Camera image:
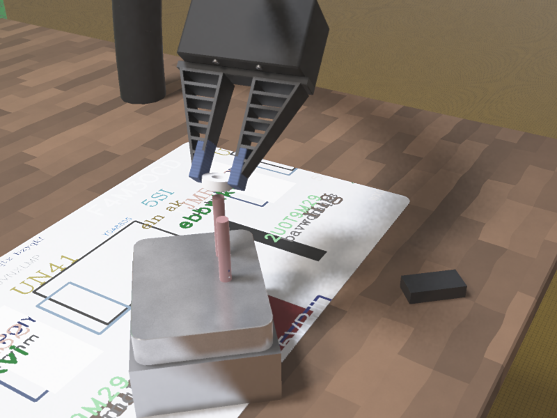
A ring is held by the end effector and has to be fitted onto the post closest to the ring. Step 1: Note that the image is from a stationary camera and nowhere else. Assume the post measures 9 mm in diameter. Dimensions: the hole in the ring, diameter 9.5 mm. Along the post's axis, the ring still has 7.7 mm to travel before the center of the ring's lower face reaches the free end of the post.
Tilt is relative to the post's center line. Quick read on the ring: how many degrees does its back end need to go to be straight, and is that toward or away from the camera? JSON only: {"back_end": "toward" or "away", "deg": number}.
{"back_end": "toward", "deg": 11.1}
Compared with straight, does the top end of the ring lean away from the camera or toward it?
away
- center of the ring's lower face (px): [217, 187]
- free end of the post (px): [218, 196]
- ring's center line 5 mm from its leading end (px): [217, 180]
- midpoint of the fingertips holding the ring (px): [216, 184]
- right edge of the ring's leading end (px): [233, 187]
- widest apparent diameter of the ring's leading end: 31 px
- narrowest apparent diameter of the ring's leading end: 10 px
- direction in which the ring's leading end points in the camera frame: [-0.09, 0.94, 0.33]
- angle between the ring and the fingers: 28.8°
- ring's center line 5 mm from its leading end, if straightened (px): [217, 180]
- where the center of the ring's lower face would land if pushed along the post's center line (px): [217, 196]
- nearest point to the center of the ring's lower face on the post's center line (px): [217, 187]
